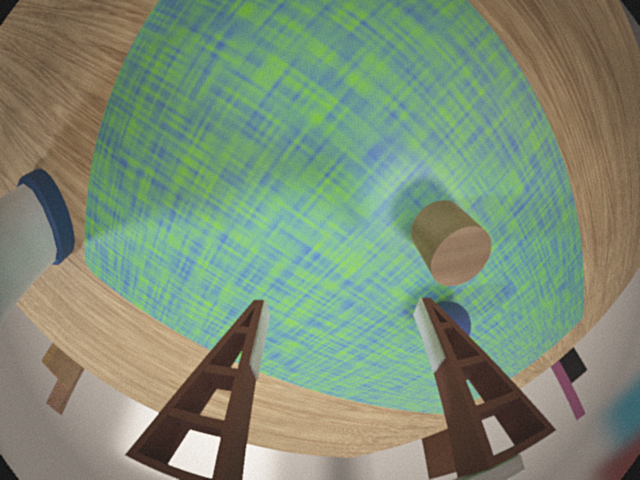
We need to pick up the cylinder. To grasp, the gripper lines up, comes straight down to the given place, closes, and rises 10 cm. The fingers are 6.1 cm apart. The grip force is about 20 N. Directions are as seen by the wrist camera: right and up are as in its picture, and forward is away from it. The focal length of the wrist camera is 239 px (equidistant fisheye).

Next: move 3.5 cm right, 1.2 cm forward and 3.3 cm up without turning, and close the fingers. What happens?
A finger hits the cylinder on the way in.

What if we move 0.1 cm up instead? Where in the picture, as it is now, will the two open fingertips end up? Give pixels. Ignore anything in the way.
[268, 307] and [416, 305]

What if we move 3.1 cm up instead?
[266, 232] and [418, 233]

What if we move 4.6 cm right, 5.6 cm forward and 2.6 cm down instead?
[358, 322] and [441, 316]
